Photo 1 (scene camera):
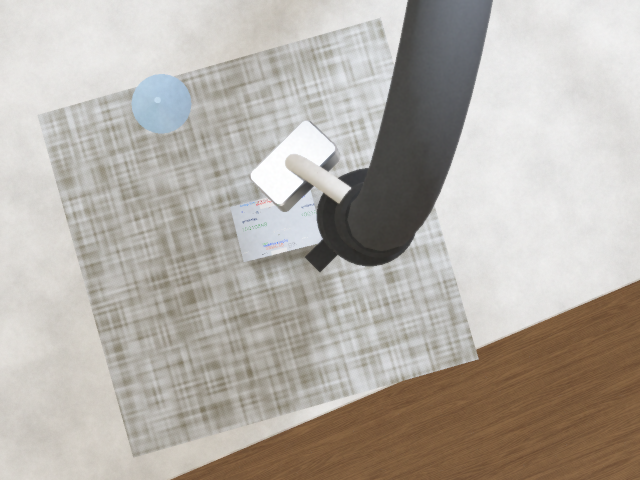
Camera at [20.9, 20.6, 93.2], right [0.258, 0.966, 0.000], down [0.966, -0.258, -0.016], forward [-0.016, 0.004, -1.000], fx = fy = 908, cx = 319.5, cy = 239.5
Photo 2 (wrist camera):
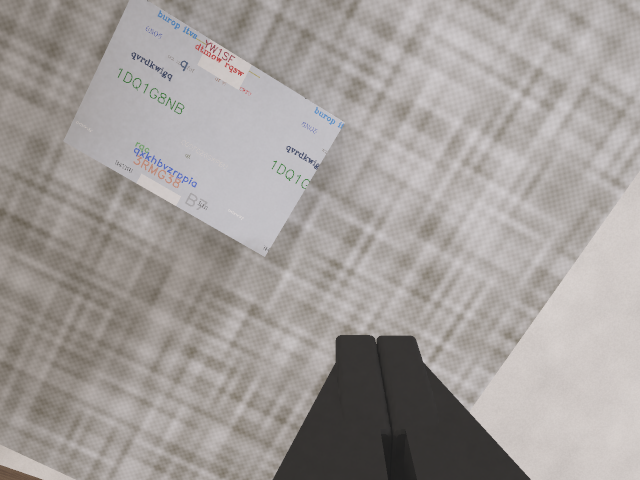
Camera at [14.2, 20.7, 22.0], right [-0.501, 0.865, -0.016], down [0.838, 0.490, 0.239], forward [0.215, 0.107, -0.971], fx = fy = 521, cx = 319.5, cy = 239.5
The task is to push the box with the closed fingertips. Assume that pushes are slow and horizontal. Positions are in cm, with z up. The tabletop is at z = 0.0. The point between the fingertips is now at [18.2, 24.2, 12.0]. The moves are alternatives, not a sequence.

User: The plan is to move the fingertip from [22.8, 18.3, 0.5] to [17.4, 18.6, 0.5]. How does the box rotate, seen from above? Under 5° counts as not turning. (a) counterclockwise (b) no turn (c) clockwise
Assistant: a

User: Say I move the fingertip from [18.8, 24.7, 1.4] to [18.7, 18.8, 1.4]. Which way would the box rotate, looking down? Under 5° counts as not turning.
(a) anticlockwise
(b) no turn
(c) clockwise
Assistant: c

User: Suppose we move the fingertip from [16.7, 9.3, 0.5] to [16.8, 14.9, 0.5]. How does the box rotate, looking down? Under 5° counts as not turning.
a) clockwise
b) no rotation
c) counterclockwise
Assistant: b

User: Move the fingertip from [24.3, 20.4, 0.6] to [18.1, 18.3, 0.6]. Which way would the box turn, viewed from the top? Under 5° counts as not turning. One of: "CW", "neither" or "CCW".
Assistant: CCW

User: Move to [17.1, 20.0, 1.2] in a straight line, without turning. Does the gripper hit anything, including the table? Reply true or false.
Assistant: true

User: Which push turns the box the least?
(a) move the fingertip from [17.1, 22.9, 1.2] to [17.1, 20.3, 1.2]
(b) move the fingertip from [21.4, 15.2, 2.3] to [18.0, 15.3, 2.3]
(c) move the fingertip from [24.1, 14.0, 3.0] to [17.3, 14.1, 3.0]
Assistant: (a)

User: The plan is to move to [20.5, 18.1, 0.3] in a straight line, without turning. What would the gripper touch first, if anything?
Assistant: The box

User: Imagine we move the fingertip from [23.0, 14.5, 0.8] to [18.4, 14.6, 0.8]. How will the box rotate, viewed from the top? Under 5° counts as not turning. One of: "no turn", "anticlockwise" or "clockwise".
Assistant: clockwise

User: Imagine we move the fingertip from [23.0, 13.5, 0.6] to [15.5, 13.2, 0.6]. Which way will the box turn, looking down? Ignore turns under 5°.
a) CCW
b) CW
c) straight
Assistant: b

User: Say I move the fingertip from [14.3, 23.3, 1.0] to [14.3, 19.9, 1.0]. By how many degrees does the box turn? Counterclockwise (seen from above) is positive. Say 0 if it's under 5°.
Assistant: 19

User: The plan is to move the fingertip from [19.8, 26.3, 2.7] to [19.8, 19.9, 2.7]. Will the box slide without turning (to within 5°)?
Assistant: No

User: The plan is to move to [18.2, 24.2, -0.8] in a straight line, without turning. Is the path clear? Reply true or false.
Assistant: false
